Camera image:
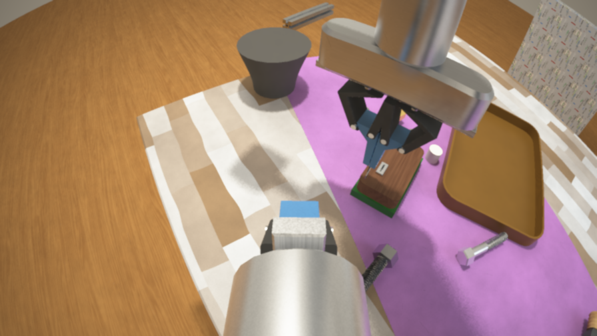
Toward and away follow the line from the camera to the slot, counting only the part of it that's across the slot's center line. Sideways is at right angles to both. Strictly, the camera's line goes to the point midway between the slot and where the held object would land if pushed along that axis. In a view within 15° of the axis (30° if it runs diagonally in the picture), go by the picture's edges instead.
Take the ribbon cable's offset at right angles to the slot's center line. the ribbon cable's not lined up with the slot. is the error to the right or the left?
to the left
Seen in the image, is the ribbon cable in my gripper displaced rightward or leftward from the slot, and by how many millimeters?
Leftward, 11.0 mm
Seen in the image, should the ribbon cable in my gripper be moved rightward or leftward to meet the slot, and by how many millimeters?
Rightward, 11.0 mm
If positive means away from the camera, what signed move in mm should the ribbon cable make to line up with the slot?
+17.5 mm
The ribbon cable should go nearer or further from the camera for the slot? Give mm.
Further, 17.5 mm.
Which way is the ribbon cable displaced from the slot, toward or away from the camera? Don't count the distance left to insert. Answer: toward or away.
toward
